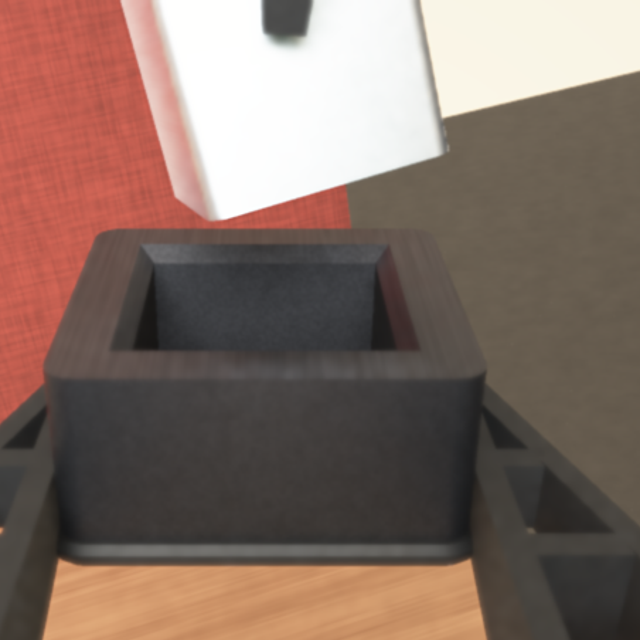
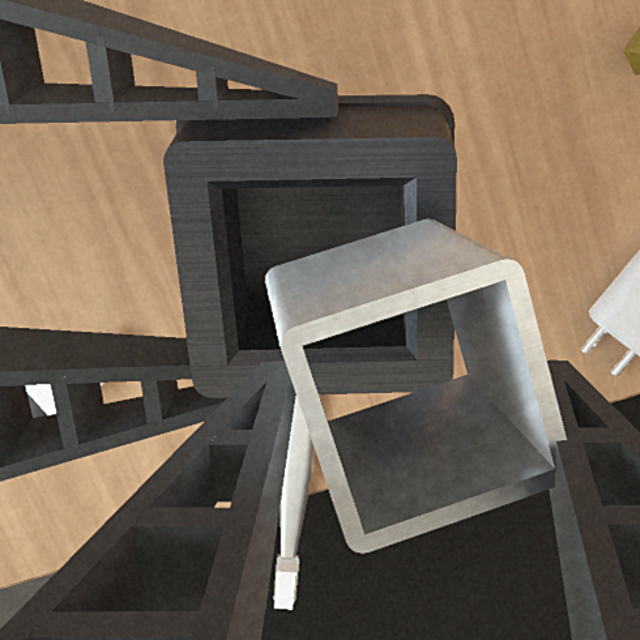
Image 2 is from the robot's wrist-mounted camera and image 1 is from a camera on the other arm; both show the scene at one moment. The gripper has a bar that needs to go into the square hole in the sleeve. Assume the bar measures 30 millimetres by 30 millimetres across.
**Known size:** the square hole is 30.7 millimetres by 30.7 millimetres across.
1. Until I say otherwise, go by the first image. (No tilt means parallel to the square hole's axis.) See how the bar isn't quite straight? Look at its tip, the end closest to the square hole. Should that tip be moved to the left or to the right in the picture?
Left

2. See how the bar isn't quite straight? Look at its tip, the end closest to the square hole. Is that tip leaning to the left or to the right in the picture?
Right

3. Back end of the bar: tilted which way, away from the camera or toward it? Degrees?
Away from the camera, 8°

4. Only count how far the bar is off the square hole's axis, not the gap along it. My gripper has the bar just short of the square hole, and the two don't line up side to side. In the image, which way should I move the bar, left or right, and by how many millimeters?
Left, 4.5 mm

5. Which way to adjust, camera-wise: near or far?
Near.

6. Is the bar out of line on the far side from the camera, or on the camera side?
On the far side from the camera, 10.1 mm.

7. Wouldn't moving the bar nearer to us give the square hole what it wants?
Yes
